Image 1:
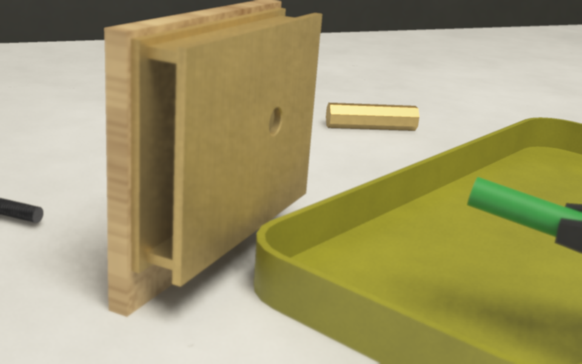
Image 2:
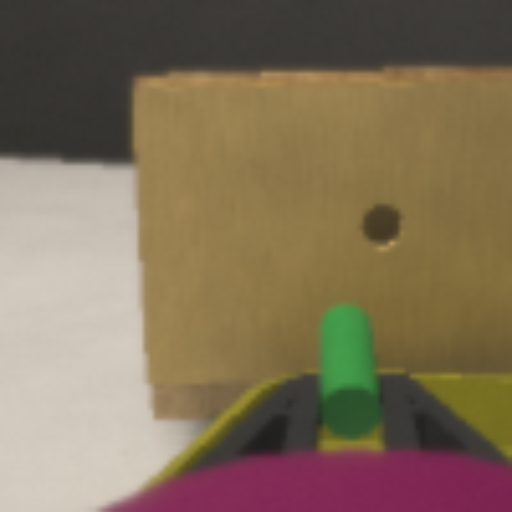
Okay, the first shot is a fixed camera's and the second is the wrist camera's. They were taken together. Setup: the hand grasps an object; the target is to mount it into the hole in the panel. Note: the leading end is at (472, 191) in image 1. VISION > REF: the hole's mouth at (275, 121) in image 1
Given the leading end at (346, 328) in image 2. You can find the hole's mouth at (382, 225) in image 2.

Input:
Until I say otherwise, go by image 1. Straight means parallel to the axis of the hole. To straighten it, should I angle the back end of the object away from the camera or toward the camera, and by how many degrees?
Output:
Toward the camera, 3.5 degrees
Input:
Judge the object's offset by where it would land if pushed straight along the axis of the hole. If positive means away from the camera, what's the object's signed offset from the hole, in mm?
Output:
-5.7 mm
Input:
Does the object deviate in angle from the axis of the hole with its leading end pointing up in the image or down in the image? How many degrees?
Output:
7.2° up
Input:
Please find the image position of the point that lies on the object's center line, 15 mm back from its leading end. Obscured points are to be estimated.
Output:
(526, 210)
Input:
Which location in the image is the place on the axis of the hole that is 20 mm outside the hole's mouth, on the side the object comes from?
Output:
(334, 133)
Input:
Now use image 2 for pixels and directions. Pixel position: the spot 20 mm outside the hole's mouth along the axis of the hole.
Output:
(385, 242)
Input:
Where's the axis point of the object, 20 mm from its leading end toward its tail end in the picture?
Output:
(349, 380)
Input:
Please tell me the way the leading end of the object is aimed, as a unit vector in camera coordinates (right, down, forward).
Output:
[-0.04, -0.27, 0.96]
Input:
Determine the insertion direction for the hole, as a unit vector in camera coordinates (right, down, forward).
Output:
[-0.02, -0.14, 0.99]
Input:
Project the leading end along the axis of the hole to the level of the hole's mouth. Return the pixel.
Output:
(345, 252)
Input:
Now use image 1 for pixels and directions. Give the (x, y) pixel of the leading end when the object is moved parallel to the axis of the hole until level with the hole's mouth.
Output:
(263, 144)
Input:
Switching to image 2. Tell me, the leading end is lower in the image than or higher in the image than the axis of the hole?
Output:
lower
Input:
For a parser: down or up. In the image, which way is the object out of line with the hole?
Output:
down
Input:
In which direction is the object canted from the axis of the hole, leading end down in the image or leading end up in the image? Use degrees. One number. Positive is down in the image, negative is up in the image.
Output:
-7.9
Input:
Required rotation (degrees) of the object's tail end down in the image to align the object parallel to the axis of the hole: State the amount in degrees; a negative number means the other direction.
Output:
-7.9
